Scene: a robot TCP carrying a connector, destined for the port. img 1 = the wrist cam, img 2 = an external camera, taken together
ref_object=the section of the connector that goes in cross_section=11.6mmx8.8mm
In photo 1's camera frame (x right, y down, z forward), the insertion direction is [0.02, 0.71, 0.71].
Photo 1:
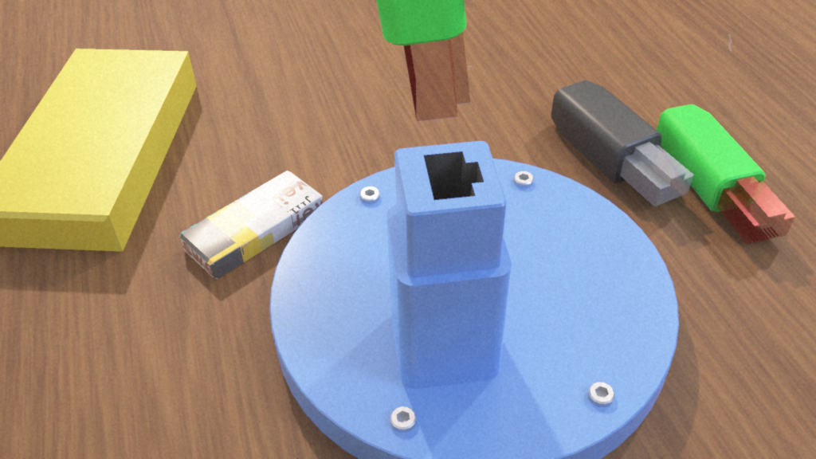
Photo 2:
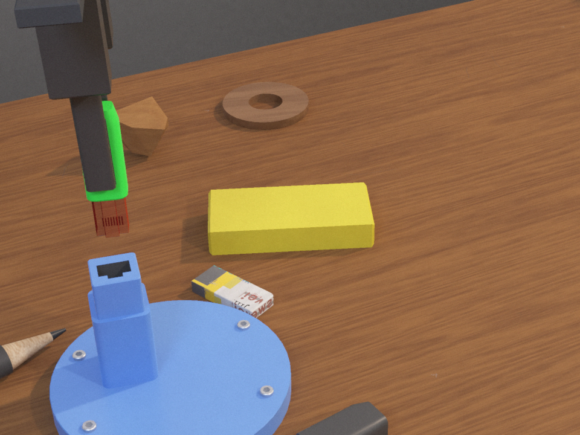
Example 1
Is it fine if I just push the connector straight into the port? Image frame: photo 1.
No. Swing the connector's rear end 7° to the right, pivoting on its leading end. Twist it 8° anticlockwise, as seen from its rear end. Move the connector 2.4 mm to the right and 1.5 mm nearer to the camera. Then push it straight in.
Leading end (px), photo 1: (436, 98)
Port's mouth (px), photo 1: (448, 175)
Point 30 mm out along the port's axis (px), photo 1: (452, 23)
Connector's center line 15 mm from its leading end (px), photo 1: (424, 18)
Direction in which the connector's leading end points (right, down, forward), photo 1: [0.14, 0.69, 0.71]
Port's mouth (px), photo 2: (113, 268)
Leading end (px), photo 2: (113, 230)
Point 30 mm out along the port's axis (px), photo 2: (103, 201)
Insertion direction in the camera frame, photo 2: [0.02, 0.83, 0.56]
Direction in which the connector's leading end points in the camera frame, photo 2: [0.05, 0.89, 0.45]
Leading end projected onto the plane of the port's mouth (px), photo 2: (118, 264)
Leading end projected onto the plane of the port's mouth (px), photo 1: (435, 169)
